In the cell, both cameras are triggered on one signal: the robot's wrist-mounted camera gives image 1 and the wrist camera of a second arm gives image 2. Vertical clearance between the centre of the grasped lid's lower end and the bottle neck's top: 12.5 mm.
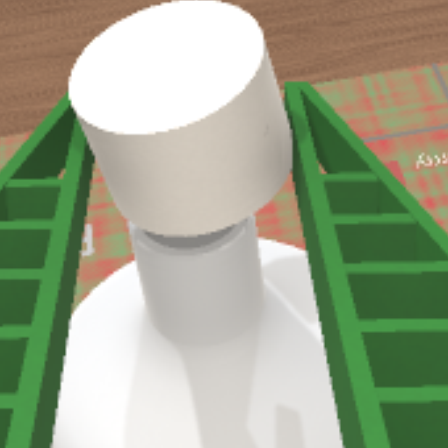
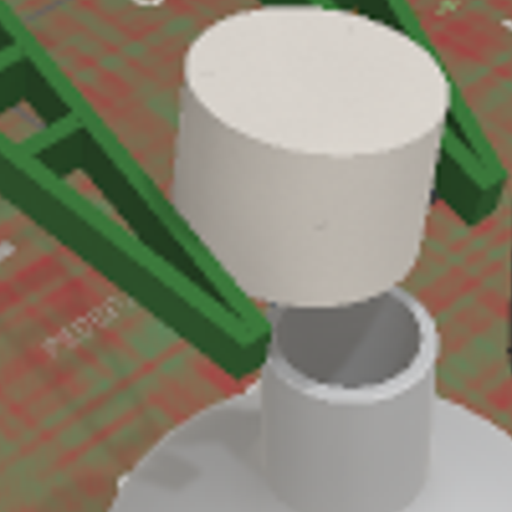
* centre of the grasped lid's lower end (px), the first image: (202, 165)
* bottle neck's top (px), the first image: (189, 209)
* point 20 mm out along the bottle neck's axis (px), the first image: (170, 97)
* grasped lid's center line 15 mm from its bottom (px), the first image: (170, 76)
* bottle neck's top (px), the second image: (348, 334)
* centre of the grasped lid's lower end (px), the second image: (294, 227)
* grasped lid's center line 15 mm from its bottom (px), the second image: (314, 96)
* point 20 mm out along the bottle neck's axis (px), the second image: (353, 180)
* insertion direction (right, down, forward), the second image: [0.02, 0.79, 0.61]
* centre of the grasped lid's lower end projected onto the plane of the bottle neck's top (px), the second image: (294, 320)
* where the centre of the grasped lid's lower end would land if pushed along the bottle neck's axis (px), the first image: (213, 233)
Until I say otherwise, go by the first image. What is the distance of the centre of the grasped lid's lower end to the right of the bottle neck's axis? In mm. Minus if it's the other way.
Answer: 2.6
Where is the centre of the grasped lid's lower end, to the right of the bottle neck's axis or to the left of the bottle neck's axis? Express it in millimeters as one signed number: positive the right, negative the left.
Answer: 2.6
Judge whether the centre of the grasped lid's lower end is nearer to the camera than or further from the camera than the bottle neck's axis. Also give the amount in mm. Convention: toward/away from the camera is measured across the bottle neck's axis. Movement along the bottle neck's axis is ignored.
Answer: nearer, 5.0 mm
